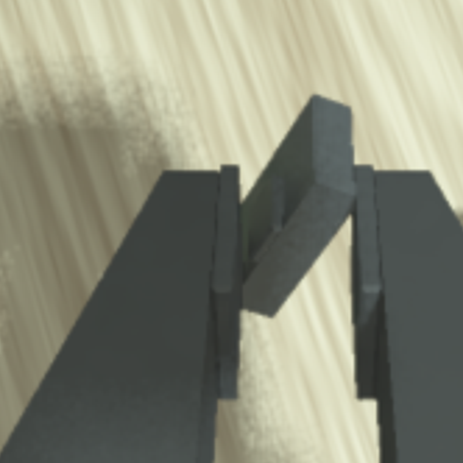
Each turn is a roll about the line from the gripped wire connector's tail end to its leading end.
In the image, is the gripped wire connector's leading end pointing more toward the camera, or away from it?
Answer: Away

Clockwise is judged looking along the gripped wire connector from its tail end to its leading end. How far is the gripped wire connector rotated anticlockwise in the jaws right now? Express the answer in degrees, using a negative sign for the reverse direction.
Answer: -26
